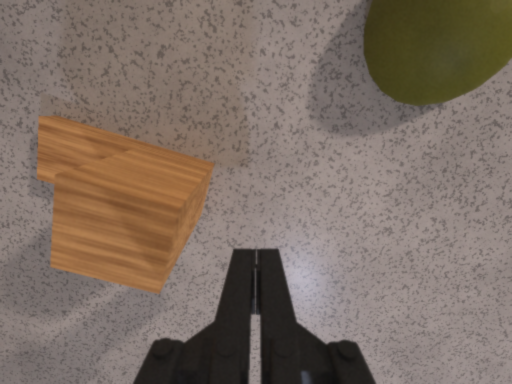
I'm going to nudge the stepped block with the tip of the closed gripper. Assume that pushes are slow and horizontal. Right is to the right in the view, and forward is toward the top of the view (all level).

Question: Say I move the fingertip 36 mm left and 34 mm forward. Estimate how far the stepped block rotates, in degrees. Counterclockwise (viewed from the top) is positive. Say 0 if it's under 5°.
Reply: 18

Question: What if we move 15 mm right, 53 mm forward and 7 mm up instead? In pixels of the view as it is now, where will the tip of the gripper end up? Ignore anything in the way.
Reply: (299, 153)

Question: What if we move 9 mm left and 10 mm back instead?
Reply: (235, 287)
